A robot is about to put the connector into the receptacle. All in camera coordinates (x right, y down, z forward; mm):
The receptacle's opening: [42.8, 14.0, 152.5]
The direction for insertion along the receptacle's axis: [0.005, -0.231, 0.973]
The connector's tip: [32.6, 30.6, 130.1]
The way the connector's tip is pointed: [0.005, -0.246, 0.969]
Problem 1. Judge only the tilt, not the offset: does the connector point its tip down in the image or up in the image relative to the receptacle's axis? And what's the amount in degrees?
0.9 degrees up
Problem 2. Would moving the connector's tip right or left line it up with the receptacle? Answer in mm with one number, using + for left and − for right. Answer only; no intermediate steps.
-10.0
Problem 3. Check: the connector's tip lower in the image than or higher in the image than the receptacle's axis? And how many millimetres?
11.0 mm lower
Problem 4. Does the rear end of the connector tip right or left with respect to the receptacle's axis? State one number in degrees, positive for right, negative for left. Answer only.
0.0
